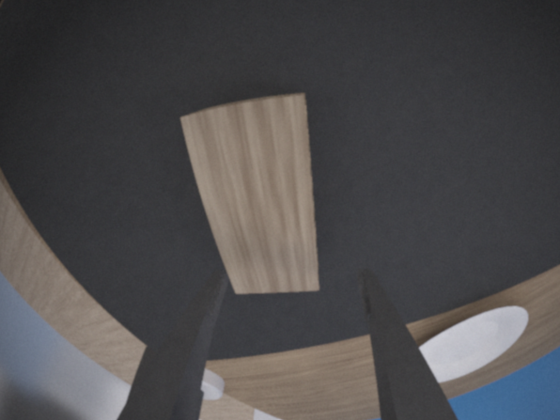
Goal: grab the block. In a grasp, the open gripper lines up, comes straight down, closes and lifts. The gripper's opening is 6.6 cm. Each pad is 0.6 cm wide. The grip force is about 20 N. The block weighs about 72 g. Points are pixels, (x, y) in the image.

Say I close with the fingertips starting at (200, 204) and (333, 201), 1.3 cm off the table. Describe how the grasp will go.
It's held firmly, and lifts cleanly.
